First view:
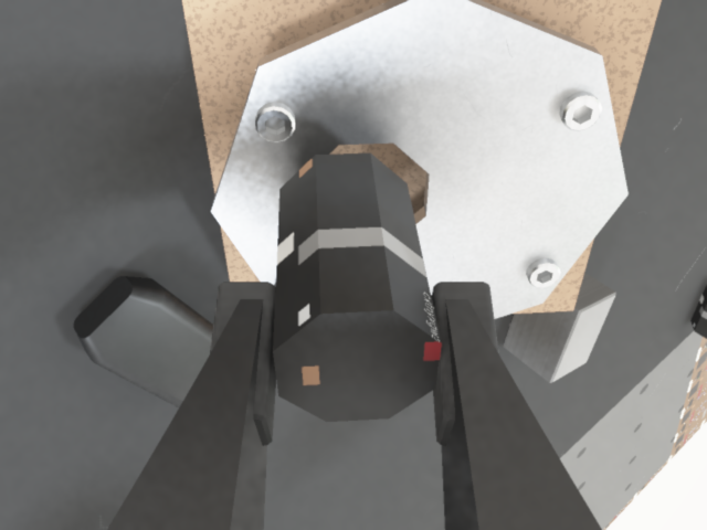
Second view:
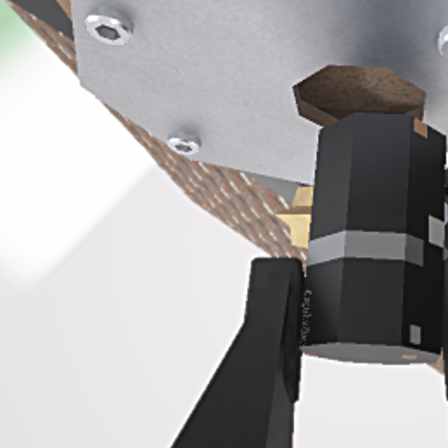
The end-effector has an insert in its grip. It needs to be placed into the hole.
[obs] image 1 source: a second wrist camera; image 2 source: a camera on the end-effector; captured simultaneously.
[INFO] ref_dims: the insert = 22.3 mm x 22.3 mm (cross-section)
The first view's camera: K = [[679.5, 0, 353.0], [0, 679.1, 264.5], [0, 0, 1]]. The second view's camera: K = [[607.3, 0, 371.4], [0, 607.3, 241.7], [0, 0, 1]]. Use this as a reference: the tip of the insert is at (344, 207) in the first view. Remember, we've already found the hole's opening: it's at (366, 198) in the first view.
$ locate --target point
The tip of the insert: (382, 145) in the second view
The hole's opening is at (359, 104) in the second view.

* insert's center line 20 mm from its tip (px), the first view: (350, 282)
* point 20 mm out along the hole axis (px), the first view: (375, 267)
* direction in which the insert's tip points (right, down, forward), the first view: [-0.06, -0.65, 0.76]
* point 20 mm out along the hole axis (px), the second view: (352, 207)
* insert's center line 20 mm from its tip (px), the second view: (376, 249)
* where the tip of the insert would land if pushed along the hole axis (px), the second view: (384, 113)
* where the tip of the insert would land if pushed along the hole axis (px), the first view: (342, 187)

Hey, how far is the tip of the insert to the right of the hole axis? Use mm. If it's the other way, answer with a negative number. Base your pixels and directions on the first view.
-4

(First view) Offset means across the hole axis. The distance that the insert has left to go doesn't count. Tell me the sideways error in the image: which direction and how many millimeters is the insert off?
Left, 4 mm

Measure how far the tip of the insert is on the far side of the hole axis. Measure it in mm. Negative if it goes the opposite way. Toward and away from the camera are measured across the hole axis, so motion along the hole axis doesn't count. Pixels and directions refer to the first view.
-3

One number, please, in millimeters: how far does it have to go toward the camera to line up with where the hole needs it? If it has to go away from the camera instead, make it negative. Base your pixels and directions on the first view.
-3 mm
